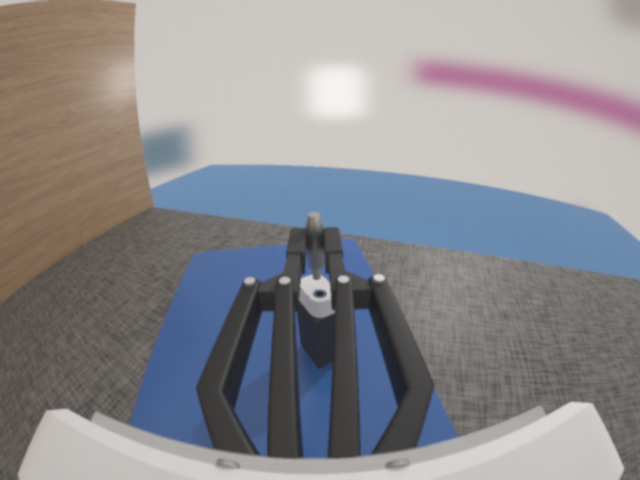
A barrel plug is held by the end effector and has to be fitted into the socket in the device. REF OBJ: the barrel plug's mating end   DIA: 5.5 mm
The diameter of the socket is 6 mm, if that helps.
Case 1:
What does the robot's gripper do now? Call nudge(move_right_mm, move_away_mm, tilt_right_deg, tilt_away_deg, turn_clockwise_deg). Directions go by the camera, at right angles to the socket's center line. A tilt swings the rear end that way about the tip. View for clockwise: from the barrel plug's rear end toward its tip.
nudge(1.7, -2.6, 0, 0, 0)

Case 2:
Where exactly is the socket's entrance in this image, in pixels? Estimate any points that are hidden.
(319, 293)

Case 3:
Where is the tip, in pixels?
(316, 278)

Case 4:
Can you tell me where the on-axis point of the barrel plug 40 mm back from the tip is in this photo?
(314, 223)

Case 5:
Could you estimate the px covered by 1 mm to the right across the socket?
1.5

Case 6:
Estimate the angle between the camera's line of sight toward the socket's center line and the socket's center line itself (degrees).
49.6°

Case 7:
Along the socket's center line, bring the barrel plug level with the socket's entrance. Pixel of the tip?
(317, 291)
